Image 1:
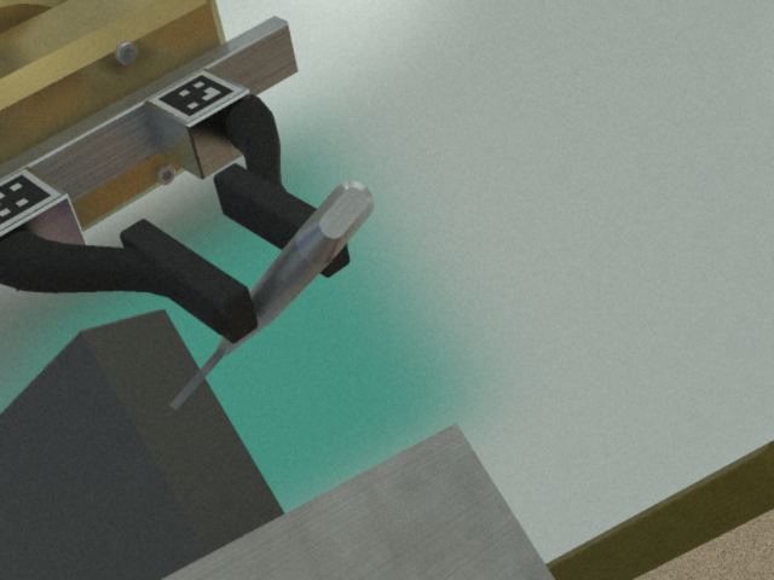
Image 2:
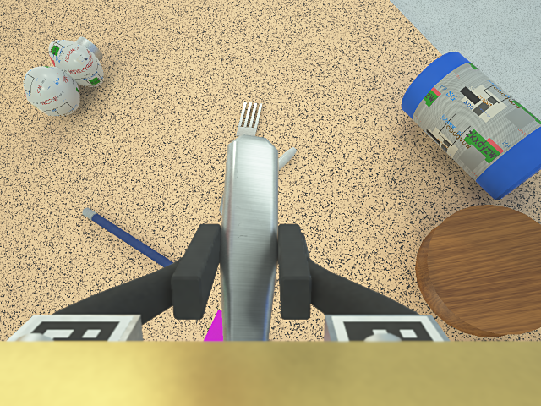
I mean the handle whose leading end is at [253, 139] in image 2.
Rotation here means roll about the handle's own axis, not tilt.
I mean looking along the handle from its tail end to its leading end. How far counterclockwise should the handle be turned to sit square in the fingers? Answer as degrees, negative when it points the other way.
14
